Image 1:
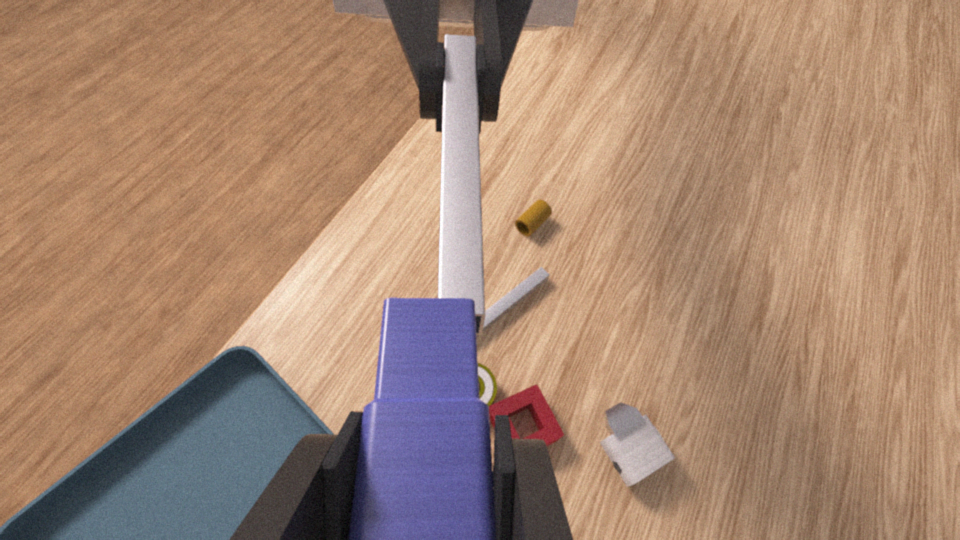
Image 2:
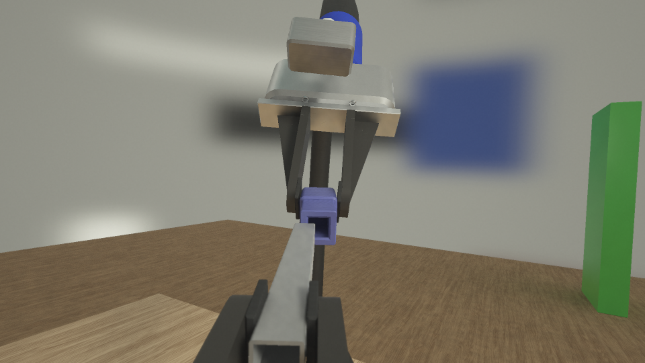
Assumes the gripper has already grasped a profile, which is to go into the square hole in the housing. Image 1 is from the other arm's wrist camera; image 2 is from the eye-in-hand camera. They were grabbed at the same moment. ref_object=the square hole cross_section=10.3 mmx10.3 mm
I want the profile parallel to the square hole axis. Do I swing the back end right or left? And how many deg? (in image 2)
1 degree right

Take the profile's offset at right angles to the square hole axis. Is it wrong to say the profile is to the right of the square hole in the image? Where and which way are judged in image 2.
Yes

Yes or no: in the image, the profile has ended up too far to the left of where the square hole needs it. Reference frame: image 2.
Yes

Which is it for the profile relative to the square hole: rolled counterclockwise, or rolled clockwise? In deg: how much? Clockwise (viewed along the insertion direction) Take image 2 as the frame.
0 degrees

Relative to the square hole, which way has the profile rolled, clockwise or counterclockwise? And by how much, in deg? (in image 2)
0 degrees

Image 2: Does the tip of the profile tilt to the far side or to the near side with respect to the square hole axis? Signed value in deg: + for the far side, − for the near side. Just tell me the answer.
7

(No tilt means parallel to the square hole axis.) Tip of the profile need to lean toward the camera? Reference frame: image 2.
Yes

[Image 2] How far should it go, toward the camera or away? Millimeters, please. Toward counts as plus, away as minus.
+2.6 mm

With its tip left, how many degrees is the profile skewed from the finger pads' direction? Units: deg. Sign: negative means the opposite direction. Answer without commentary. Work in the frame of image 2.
0

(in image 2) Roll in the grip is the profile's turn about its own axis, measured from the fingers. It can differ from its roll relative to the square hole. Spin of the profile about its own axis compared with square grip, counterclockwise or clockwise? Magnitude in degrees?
0 degrees
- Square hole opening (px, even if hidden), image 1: [429, 322]
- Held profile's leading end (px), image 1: [460, 324]
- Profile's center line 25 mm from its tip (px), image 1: [460, 231]
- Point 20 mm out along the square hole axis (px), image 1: [431, 250]
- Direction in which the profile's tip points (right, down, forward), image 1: [0.02, 0.84, -0.54]
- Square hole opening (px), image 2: [318, 228]
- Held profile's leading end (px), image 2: [304, 233]
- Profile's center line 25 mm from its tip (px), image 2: [301, 248]
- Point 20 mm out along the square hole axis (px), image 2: [318, 244]
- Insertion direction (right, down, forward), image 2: [-0.01, -0.20, 0.98]
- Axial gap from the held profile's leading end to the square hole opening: 1.0 mm
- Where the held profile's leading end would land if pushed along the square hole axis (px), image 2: [304, 232]
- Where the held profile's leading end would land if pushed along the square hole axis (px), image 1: [460, 328]

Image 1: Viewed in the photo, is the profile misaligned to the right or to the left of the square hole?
Right
